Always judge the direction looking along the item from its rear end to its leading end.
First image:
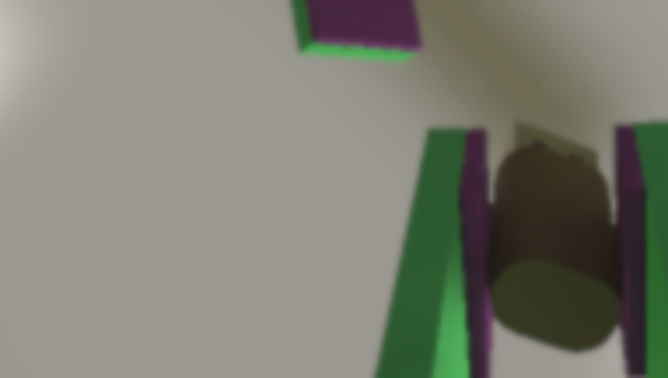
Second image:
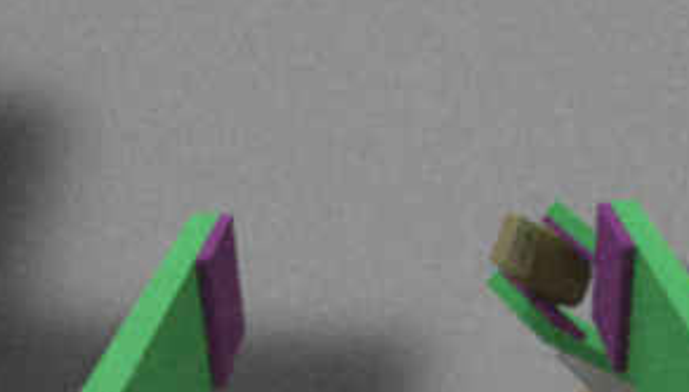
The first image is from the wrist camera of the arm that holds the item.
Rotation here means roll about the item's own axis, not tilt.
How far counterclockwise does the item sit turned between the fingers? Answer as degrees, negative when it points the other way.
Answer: -24.6

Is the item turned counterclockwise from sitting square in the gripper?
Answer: No
